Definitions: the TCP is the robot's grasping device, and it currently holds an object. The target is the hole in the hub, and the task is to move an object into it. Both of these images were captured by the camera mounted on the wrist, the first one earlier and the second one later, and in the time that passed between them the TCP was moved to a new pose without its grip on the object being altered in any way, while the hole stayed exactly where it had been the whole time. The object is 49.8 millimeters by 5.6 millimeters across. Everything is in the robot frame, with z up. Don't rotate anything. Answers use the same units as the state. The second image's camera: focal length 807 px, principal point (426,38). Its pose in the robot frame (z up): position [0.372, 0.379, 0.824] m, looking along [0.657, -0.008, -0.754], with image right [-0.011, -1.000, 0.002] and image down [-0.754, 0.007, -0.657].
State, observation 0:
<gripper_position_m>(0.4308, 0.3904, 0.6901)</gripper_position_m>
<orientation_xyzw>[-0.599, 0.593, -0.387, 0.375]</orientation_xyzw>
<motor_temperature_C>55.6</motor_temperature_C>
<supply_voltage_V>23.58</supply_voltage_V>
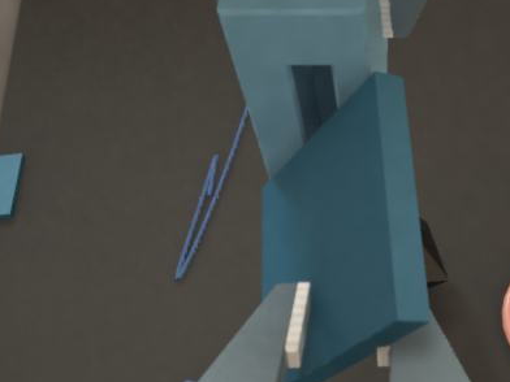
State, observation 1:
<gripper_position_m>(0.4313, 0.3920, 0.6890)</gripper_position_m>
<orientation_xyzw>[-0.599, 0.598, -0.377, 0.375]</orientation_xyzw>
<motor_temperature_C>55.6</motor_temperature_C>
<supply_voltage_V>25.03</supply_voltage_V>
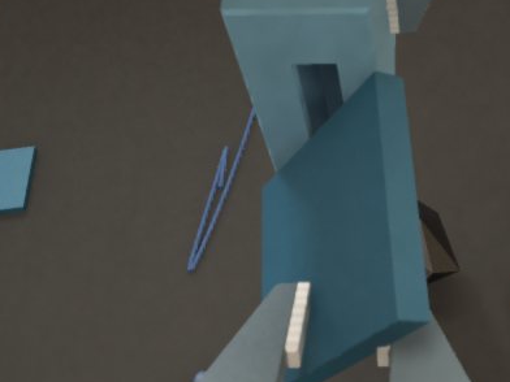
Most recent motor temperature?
55.6 C
